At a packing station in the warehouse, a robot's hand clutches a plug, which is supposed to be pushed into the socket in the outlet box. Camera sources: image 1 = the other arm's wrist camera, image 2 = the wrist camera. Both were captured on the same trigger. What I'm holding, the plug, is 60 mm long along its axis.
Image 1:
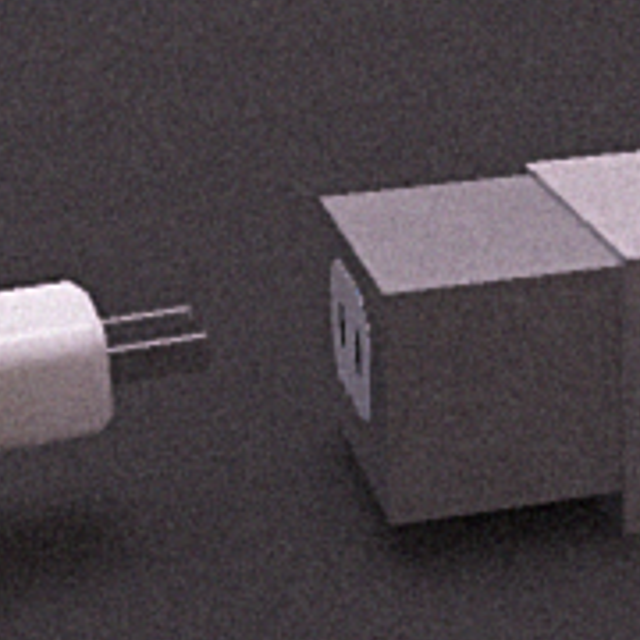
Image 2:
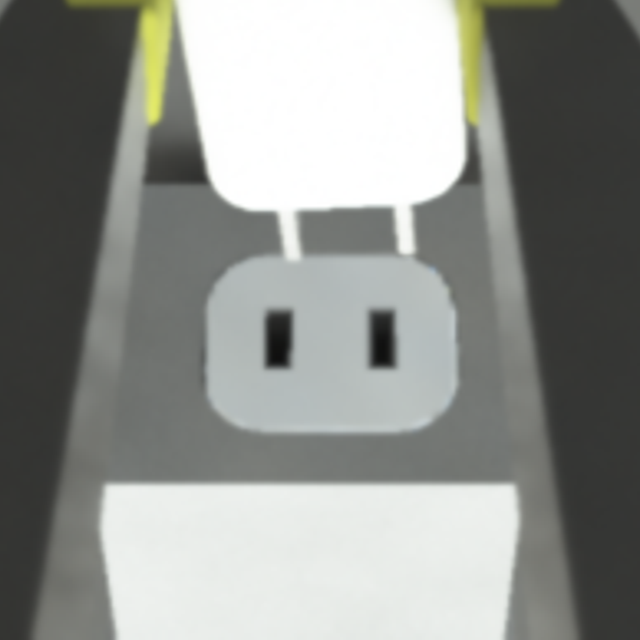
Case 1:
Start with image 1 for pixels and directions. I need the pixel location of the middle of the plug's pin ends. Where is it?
(200, 337)
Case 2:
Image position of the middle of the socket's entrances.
(350, 338)
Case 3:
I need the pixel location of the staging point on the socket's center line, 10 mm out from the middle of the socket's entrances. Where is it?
(295, 345)
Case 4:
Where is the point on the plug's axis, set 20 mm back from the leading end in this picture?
(87, 355)
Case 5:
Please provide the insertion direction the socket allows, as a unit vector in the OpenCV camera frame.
[0.97, -0.10, 0.21]
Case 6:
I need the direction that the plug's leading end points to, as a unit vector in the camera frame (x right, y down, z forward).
[0.95, -0.13, 0.28]
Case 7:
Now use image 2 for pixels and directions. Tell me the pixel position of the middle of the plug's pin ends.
(350, 234)
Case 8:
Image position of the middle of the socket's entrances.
(330, 338)
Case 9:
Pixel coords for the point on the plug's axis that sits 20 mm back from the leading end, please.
(336, 124)
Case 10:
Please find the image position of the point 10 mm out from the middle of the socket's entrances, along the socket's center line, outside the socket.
(330, 292)
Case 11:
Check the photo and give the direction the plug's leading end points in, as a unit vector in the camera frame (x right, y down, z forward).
[0.08, 0.73, 0.68]
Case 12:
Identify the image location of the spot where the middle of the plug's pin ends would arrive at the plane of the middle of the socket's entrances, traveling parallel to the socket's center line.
(348, 359)
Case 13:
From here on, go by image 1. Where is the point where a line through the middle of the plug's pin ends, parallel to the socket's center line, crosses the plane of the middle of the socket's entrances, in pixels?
(346, 319)
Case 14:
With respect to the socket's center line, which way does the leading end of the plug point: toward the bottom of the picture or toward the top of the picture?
up
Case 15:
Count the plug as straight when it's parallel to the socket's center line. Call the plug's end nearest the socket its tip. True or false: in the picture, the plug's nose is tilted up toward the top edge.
True
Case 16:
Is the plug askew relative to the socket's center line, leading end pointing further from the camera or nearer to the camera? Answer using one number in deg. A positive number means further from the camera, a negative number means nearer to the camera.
+4
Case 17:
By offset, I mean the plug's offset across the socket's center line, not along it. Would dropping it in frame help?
Yes
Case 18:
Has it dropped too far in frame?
No
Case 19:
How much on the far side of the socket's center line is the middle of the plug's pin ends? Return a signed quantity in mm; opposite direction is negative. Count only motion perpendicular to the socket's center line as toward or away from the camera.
+1
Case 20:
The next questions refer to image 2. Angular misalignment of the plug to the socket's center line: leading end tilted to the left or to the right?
right
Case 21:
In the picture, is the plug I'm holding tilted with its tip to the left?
No
